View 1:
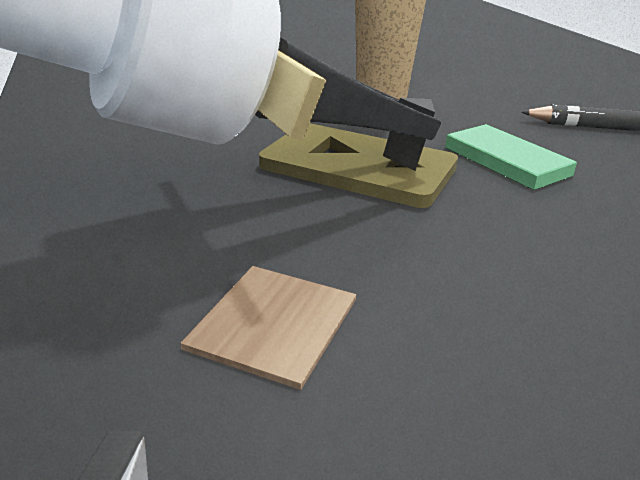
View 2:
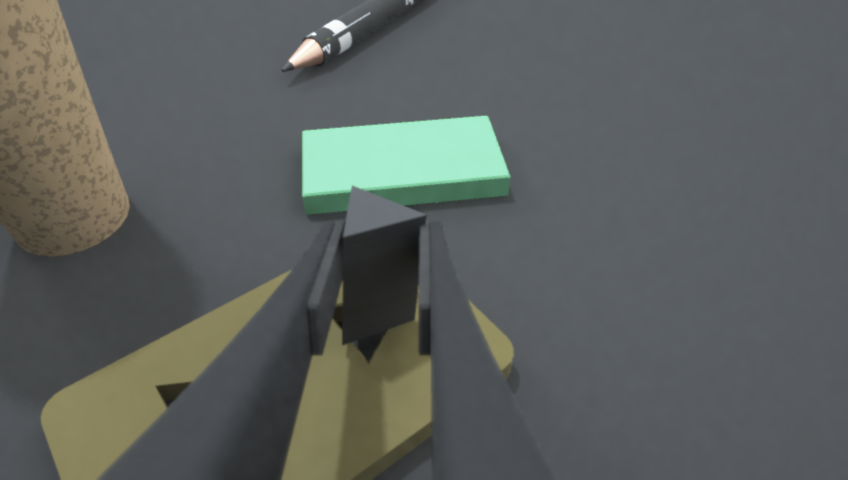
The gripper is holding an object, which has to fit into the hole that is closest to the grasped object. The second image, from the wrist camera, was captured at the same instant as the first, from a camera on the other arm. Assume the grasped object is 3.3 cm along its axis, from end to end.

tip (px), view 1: [403, 160]
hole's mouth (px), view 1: [401, 162]
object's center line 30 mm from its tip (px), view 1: [420, 107]
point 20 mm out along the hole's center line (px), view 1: [406, 126]
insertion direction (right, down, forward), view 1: [-0.03, 0.85, 0.53]
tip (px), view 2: [369, 317]
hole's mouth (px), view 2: [365, 320]
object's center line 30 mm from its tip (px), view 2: [373, 221]
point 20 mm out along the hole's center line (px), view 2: [359, 269]
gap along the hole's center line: 1 mm
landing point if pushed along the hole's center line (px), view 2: [369, 320]
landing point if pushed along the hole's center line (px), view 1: [403, 162]
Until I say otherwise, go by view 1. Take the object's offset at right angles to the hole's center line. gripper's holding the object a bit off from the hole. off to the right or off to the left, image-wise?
to the right
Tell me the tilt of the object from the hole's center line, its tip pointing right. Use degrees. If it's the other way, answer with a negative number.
-10
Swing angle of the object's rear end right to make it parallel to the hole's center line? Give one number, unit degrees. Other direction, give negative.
-10
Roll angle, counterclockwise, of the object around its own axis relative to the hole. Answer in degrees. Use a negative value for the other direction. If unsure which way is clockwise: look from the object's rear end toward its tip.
-38
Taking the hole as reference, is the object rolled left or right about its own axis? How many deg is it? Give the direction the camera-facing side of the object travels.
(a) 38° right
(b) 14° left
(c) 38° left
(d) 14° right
c
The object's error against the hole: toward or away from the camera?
Toward
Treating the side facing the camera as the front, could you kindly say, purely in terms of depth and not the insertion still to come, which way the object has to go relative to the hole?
Toward the back
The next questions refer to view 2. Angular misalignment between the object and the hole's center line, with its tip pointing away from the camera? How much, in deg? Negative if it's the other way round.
-8
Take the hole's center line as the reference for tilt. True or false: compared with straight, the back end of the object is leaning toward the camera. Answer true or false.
false
